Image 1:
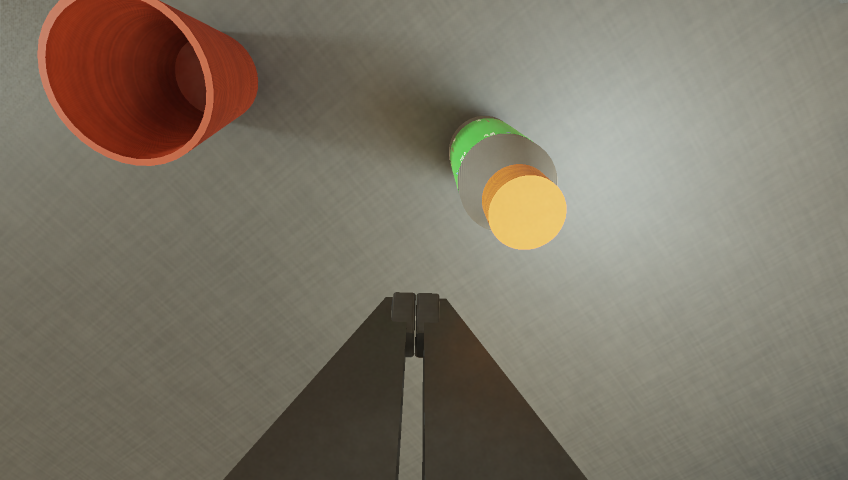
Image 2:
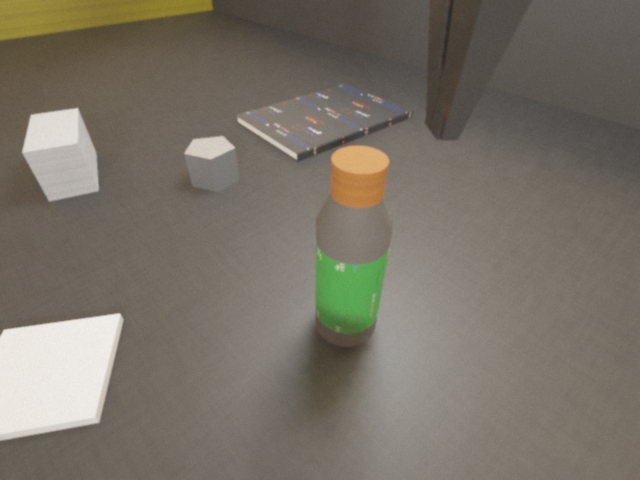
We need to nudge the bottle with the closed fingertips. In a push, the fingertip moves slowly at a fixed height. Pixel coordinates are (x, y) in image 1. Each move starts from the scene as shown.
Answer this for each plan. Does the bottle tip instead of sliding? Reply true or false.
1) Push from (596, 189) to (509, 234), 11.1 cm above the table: true
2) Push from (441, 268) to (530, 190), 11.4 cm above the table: true
